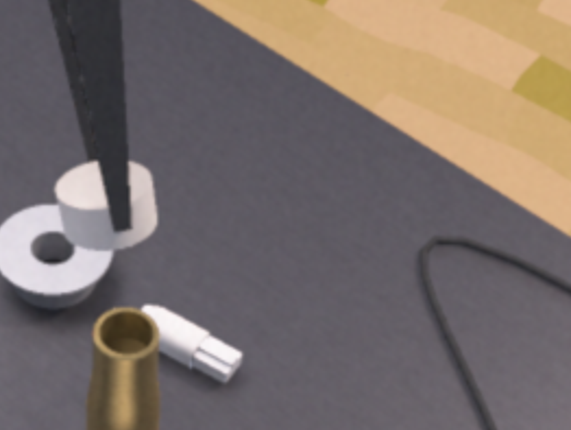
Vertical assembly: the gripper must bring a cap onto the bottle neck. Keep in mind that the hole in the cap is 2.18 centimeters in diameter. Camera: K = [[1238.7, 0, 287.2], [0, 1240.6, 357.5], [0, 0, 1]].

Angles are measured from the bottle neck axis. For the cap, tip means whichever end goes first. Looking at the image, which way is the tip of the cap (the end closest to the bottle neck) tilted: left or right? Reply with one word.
right
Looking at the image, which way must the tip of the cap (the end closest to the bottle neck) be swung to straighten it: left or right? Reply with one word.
left
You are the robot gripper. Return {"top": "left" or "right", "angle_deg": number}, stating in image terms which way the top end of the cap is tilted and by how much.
{"top": "left", "angle_deg": 9.2}
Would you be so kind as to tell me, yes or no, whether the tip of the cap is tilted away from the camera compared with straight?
No
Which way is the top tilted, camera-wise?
Away from the camera.
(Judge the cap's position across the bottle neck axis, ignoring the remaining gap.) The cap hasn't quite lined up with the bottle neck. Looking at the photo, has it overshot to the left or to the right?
It has overshot to the left.
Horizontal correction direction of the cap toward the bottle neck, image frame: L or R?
R
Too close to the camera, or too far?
Too far.
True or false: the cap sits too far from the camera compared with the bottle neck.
True
